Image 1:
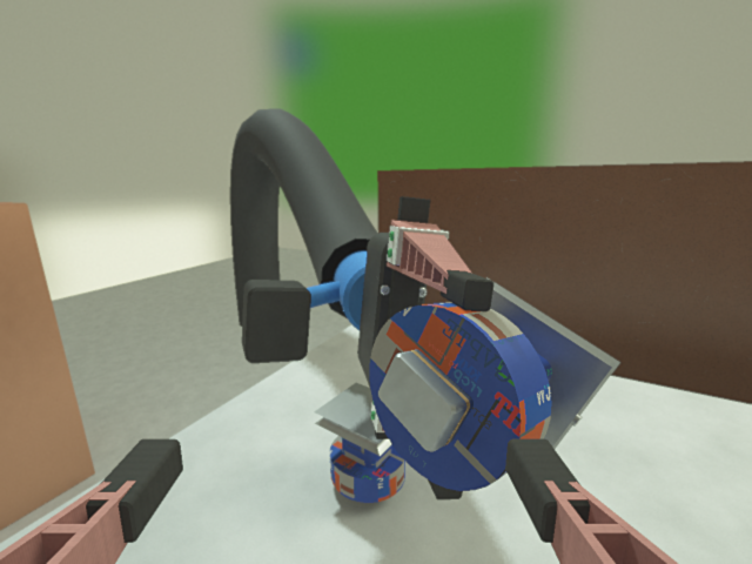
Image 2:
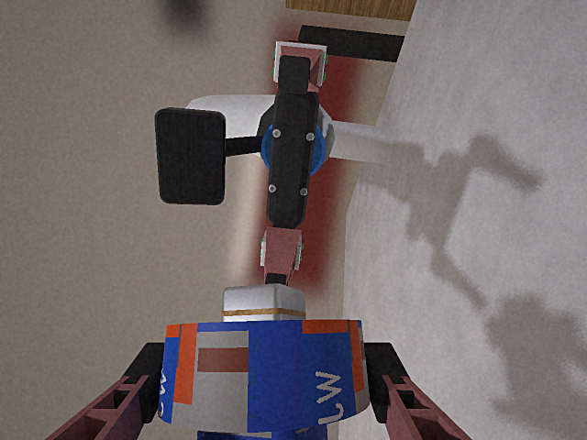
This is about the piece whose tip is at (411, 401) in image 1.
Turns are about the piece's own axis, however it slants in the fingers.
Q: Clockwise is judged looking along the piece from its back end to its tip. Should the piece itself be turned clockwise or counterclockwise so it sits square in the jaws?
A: Clockwise

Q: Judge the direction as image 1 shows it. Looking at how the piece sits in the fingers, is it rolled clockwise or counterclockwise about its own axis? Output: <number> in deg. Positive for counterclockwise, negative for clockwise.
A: -20

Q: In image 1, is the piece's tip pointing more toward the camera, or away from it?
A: Toward

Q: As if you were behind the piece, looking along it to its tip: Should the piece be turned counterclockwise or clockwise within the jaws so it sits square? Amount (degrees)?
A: 20° clockwise

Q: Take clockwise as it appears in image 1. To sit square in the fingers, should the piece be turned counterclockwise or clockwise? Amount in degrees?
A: 20° counterclockwise
